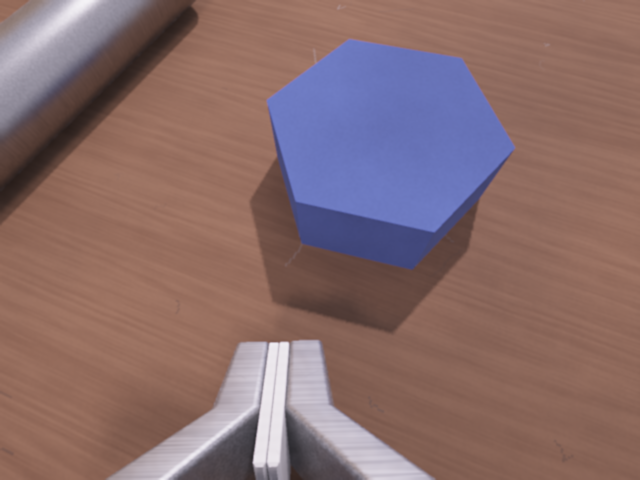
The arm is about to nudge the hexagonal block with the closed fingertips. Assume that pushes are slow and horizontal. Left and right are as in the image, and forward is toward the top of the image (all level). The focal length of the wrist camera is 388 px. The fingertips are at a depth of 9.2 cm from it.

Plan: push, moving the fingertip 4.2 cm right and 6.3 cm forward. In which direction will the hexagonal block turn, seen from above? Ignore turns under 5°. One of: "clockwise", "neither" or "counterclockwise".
counterclockwise
